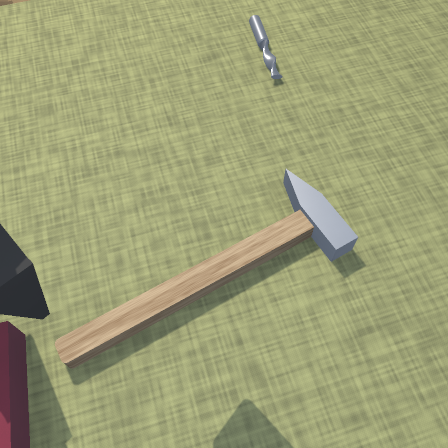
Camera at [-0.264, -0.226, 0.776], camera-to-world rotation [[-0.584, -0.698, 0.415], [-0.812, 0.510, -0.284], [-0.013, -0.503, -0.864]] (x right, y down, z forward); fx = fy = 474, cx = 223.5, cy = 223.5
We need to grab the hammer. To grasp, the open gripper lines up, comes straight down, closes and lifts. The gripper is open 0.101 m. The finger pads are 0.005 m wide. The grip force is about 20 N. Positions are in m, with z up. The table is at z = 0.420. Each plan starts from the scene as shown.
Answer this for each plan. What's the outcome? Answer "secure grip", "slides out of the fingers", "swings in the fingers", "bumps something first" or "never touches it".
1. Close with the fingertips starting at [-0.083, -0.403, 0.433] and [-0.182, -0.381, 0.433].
secure grip
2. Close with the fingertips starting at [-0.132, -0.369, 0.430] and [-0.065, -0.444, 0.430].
bumps something first
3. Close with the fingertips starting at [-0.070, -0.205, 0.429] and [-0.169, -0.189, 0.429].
swings in the fingers
